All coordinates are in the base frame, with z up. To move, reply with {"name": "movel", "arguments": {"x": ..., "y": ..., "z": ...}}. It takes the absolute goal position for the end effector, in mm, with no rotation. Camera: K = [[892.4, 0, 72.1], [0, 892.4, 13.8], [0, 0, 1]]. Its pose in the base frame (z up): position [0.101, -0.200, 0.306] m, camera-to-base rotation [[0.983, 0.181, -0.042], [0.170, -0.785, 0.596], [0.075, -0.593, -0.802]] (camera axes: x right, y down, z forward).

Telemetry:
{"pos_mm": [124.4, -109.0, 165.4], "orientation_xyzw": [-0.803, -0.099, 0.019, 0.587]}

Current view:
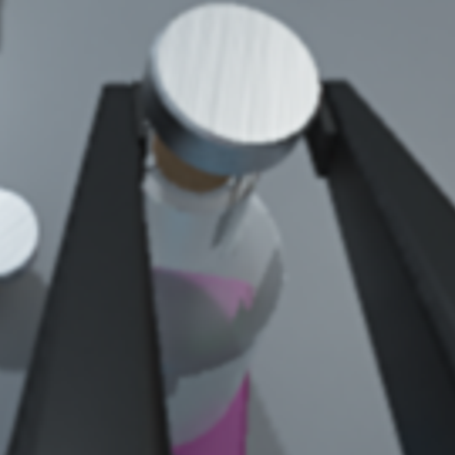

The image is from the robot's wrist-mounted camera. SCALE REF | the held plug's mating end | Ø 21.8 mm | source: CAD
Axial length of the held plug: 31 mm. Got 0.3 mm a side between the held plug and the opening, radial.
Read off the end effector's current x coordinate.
124.4
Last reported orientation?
[-0.803, -0.099, 0.019, 0.587]
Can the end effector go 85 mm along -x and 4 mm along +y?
{"name": "movel", "arguments": {"x": 39.4, "y": -105.0, "z": 165.4}}
